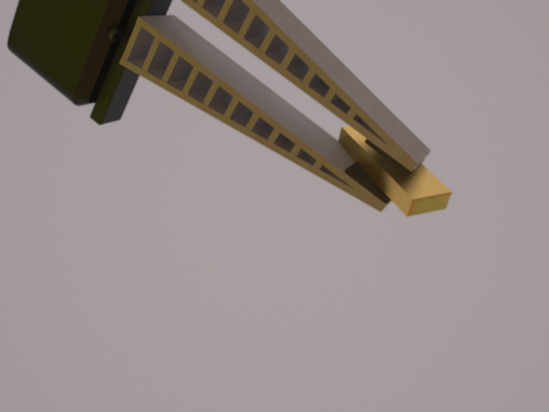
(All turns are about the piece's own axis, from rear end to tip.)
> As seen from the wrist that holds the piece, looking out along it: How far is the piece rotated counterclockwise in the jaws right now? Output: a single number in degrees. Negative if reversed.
-19
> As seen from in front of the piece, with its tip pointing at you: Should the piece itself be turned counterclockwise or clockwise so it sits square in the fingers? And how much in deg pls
19° clockwise
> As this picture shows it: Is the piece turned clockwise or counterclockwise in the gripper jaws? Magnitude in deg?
19° counterclockwise
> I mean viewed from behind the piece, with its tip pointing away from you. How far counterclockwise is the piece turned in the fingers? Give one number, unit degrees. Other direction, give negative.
-19
